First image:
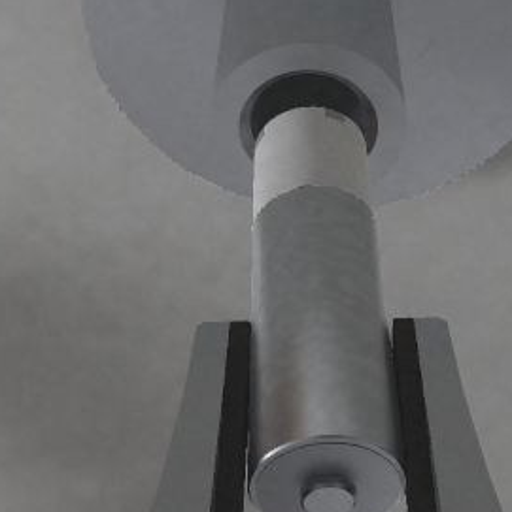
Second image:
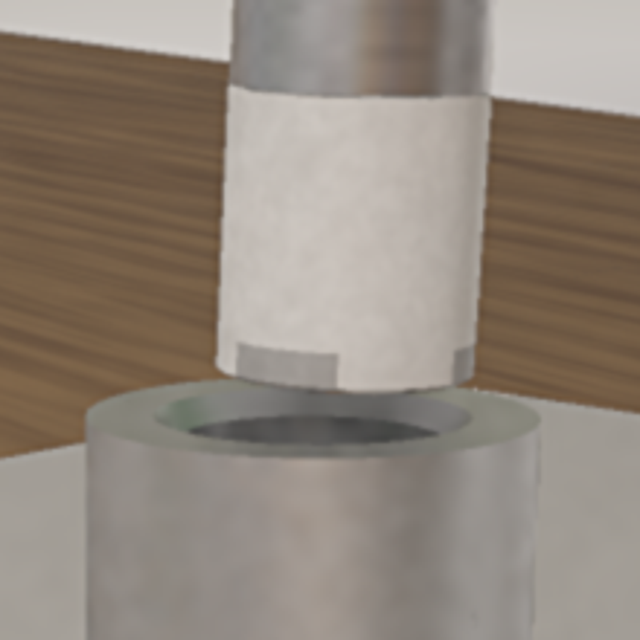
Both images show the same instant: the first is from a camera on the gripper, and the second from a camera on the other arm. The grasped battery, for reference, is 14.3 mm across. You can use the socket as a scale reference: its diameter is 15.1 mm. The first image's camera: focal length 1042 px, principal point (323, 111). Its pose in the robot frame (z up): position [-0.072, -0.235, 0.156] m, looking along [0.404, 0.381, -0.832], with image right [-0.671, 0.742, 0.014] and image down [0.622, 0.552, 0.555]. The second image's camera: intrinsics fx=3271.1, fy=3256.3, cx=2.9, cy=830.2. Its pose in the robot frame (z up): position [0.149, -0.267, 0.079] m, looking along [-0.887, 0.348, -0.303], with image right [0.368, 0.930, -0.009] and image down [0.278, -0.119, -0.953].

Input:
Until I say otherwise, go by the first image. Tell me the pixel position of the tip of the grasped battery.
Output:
(310, 150)

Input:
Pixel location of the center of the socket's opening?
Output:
(308, 129)

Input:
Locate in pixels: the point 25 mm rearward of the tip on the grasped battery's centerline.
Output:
(317, 289)

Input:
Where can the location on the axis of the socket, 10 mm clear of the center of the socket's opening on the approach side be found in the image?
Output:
(308, 175)

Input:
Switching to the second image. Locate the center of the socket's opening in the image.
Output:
(312, 415)

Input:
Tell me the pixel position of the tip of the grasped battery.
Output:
(344, 376)

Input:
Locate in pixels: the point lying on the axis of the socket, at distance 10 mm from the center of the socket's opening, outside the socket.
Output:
(315, 237)

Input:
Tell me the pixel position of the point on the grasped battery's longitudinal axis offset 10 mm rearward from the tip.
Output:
(353, 196)

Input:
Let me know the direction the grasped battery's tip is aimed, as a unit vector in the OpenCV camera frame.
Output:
[-0.02, 0.96, 0.29]

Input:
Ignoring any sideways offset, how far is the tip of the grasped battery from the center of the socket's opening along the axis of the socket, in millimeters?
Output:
2 mm

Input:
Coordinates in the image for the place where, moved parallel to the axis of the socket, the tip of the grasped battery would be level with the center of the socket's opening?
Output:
(343, 416)

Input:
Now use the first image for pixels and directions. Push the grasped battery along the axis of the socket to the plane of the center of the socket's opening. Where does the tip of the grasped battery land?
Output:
(310, 140)

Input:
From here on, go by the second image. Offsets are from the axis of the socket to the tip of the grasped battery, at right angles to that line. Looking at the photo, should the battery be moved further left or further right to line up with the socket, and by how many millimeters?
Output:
Further left, 2 mm

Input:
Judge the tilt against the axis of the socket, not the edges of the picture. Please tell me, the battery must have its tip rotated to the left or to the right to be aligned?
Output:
To the right.

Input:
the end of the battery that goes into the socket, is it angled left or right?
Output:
left

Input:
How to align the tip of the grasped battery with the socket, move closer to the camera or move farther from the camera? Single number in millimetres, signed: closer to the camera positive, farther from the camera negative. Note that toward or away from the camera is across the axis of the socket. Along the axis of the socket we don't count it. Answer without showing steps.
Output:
0
